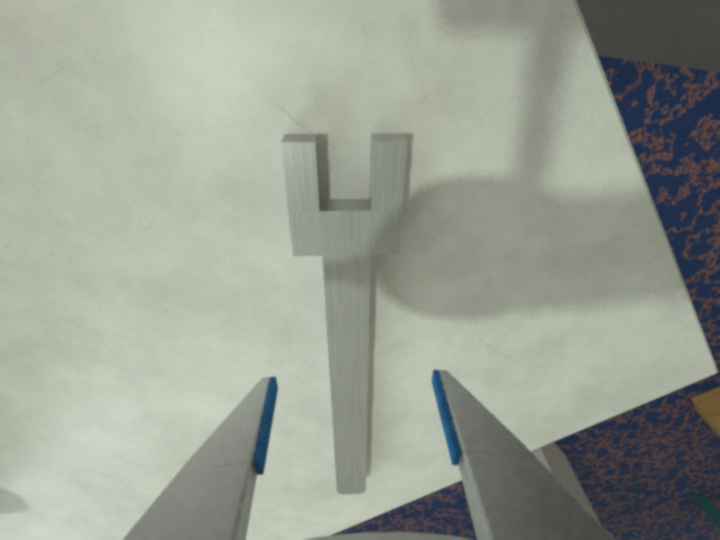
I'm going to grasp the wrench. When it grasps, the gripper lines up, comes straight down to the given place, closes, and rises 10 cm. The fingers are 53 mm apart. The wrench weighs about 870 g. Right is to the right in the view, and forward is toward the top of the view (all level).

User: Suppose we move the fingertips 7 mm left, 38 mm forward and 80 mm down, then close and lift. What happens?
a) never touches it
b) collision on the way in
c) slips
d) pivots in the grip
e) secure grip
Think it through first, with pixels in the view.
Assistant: Open fingertips: [276, 188] and [390, 185]
Their height above the table: 8 mm
Way in: a finger hits the wrench at [393, 195].
Answer: b
